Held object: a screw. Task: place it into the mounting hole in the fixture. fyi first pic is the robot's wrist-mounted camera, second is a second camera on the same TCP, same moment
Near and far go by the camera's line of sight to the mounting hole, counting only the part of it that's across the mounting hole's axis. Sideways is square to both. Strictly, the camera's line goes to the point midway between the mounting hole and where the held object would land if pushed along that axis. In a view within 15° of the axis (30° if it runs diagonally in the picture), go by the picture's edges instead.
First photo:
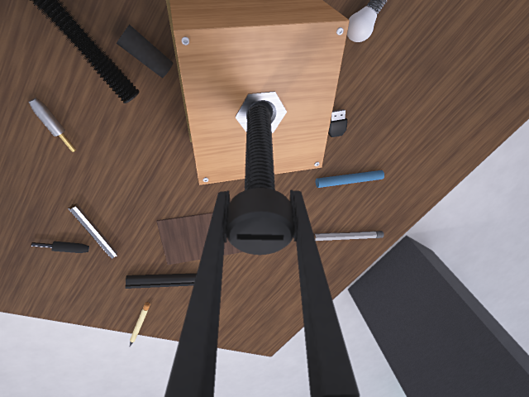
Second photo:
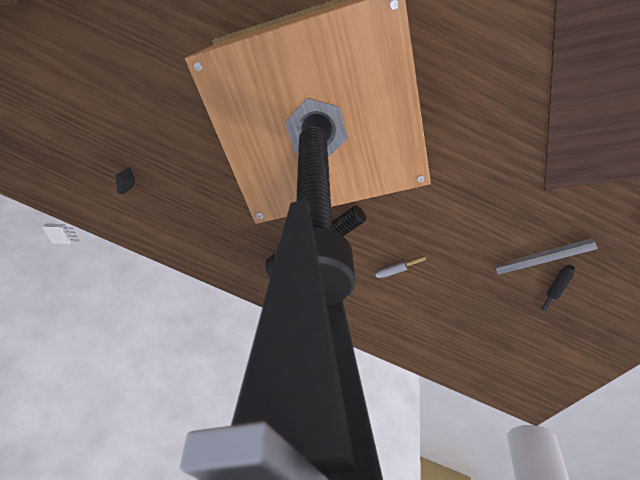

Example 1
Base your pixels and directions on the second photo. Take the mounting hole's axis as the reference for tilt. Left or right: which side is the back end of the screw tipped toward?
Right

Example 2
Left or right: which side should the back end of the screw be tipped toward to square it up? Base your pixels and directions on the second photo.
Left

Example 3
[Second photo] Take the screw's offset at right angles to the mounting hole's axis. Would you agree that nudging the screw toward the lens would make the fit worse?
No

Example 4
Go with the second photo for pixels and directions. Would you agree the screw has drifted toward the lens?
No

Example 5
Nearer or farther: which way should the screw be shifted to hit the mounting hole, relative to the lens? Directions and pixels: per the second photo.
Nearer

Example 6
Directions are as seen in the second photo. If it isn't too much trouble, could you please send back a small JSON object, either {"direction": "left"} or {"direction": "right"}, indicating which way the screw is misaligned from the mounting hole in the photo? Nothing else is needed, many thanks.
{"direction": "left"}

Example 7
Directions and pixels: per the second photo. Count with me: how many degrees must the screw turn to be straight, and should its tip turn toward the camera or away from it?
11 degrees, away from the camera.

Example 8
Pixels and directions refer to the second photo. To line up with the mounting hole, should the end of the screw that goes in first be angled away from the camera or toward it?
away
